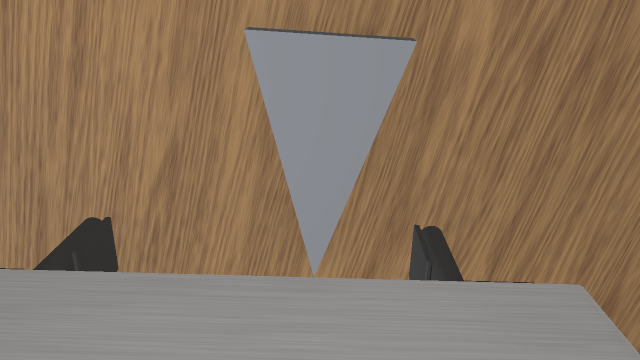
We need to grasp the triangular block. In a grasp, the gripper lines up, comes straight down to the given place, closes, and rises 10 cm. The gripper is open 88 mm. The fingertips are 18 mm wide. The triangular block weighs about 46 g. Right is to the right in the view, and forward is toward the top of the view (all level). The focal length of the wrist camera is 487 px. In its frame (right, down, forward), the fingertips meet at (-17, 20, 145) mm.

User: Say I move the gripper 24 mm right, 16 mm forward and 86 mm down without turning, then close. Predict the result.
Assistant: It's held firmly, and lifts cleanly.

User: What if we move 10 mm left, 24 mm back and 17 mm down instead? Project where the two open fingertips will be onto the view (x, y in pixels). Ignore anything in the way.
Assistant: (117, 279) and (369, 286)
